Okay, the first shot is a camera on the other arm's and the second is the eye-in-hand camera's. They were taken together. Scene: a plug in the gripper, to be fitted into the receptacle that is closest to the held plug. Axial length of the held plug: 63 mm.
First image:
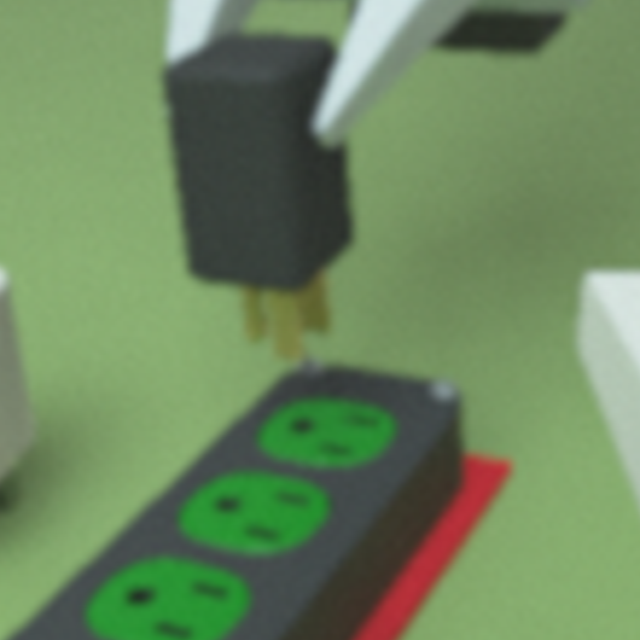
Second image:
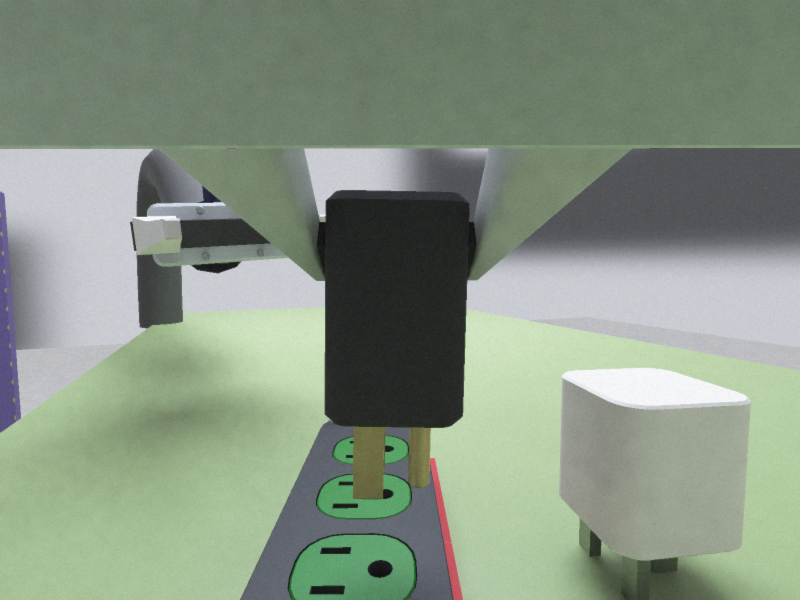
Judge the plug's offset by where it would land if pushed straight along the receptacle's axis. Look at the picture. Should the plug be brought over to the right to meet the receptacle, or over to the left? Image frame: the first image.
right
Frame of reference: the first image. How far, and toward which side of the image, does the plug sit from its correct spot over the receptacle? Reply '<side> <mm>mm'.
left 7.9mm
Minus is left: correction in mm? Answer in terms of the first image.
7.9 mm
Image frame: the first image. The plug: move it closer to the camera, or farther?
Closer
